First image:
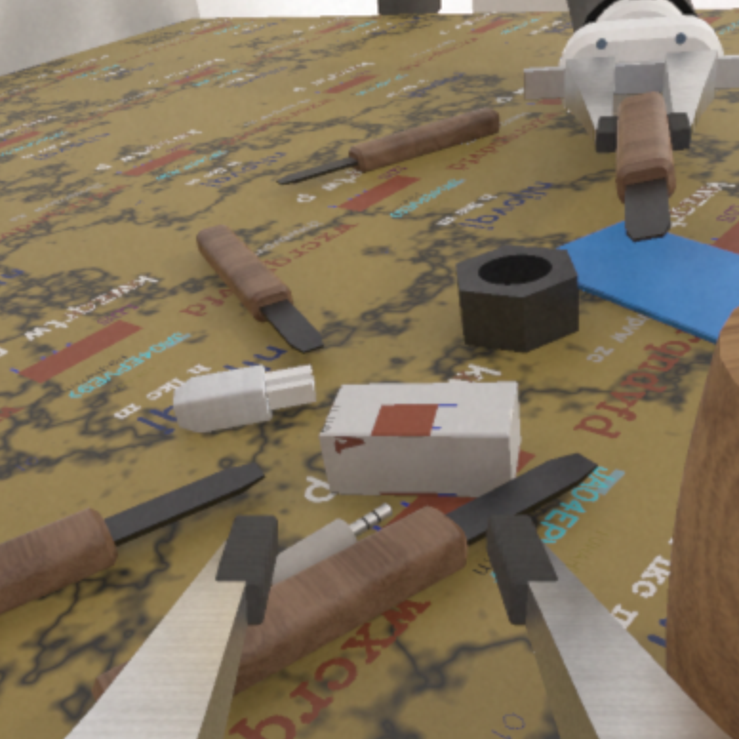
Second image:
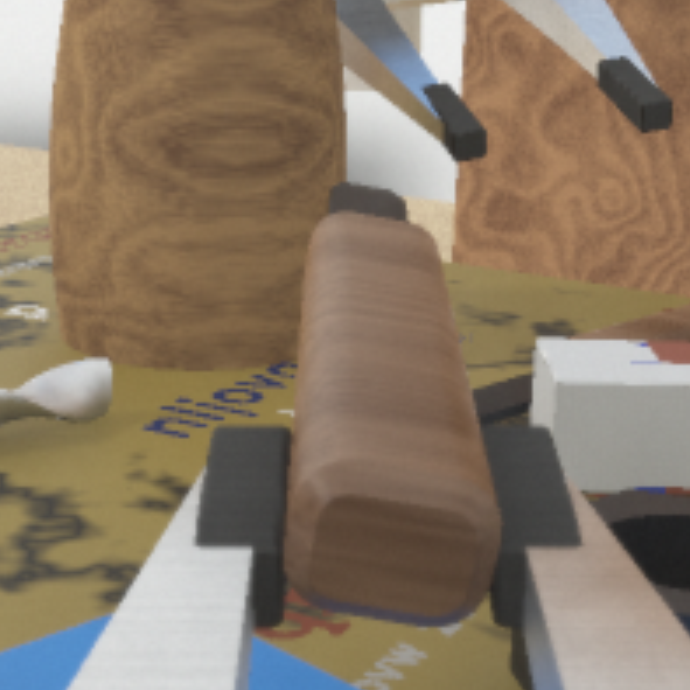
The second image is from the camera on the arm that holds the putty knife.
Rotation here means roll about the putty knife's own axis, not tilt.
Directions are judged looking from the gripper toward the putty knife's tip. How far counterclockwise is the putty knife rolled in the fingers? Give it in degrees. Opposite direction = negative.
-10
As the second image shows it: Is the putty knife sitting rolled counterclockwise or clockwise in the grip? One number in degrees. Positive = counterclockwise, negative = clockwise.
-10
